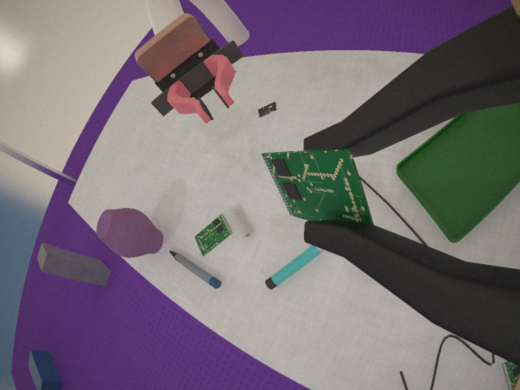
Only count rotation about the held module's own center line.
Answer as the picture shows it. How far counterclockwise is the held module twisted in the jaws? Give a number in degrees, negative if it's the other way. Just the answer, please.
+32

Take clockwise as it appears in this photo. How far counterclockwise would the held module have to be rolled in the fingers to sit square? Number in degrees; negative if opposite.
-32

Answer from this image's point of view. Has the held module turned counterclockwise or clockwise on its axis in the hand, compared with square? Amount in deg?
Counterclockwise, 32°

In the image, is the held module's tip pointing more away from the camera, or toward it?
Away
